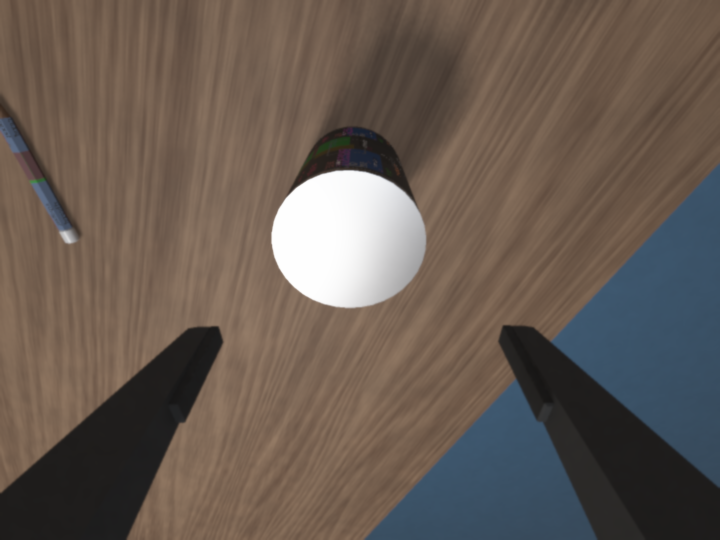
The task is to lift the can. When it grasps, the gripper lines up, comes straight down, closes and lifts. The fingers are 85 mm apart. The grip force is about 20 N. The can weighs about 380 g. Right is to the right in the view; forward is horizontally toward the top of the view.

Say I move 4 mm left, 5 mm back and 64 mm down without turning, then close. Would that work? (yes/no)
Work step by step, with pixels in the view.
Open fingertips: (262, 246) and (442, 246)
Their height above the table: 113 mm
Way in: clear.
Between the pads: nothing. They close 3 mm short of it.
Answer: no

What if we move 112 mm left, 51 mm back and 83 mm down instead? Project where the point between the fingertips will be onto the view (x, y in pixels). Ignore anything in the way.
(170, 301)

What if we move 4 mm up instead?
(360, 341)
